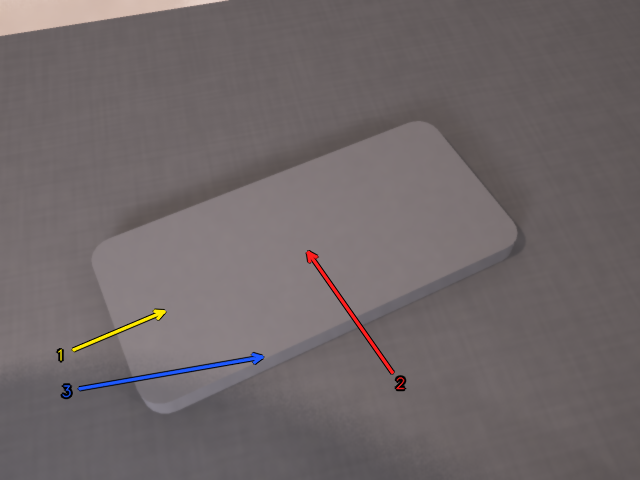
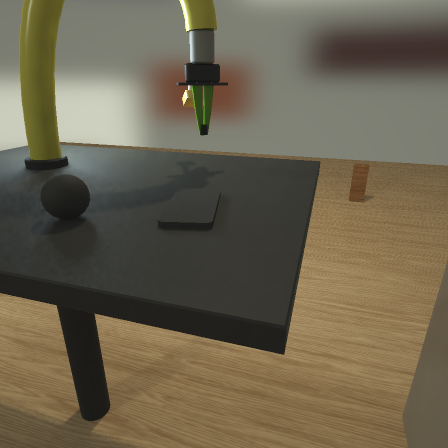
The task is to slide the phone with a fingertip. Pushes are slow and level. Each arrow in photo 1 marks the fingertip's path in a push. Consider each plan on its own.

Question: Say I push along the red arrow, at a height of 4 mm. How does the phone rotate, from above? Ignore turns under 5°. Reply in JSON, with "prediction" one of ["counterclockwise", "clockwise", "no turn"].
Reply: {"prediction": "no turn"}

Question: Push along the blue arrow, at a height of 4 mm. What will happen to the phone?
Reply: It slides, and turns counterclockwise by about 20° (seen from above).

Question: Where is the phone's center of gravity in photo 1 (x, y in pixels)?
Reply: (306, 249)
